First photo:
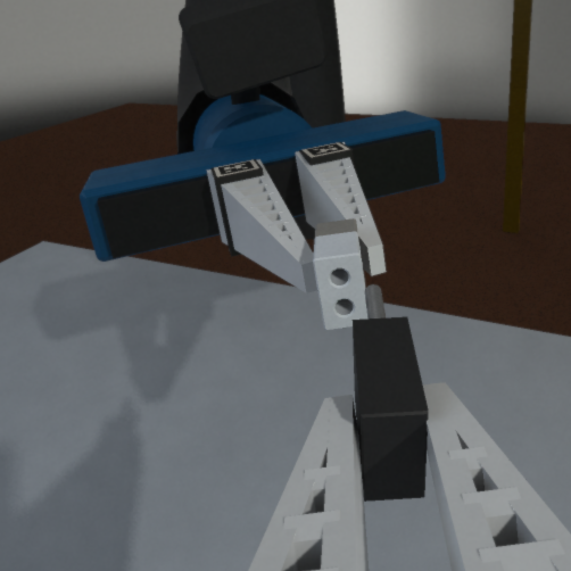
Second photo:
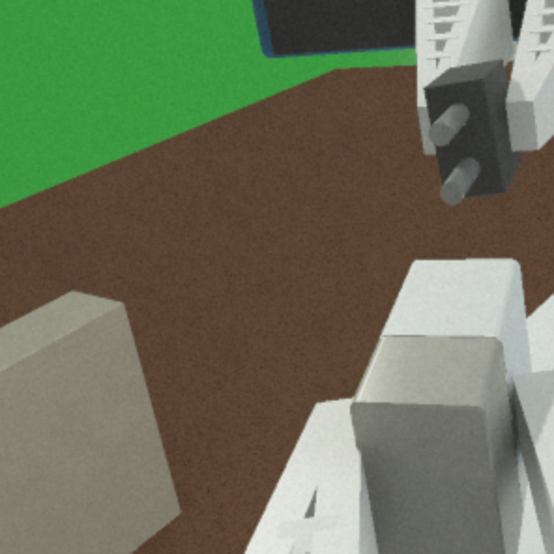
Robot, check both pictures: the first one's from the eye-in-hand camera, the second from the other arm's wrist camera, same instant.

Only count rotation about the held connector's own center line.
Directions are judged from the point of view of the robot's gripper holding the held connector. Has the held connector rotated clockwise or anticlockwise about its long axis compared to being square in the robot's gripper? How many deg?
clockwise, 6°
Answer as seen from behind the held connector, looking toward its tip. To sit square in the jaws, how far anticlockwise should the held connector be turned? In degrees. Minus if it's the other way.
6
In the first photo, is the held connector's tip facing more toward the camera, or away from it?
away
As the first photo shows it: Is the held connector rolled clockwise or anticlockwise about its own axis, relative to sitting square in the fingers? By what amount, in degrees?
clockwise, 6°
